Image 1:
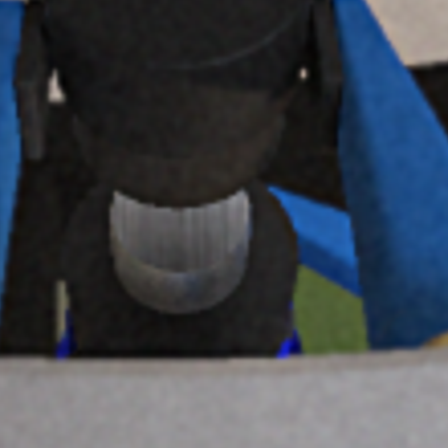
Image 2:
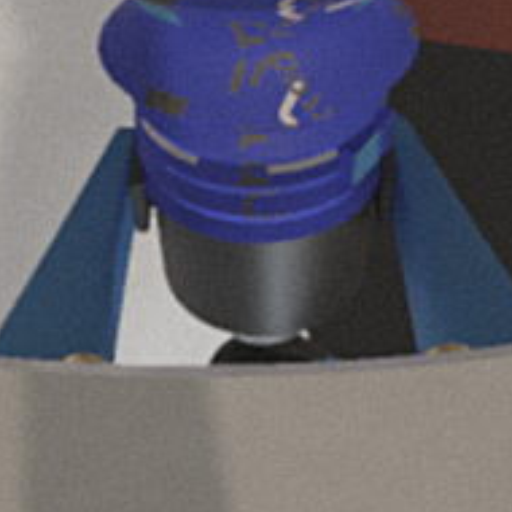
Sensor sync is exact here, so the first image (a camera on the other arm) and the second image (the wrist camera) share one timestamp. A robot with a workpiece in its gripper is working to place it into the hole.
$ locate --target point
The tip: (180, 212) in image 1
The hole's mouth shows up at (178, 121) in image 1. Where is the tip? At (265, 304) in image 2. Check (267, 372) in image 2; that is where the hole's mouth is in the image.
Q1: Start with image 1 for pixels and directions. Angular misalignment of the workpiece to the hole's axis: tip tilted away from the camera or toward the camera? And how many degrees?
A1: 0 degrees

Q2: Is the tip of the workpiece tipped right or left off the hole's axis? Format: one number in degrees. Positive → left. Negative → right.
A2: 0
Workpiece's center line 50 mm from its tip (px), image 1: (180, 344)
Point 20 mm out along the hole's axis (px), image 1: (179, 198)
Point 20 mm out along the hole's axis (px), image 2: (265, 315)
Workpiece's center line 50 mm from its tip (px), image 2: (259, 87)
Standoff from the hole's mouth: 23.8 mm
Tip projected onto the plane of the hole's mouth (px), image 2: (267, 373)
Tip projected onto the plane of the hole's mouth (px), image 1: (179, 122)
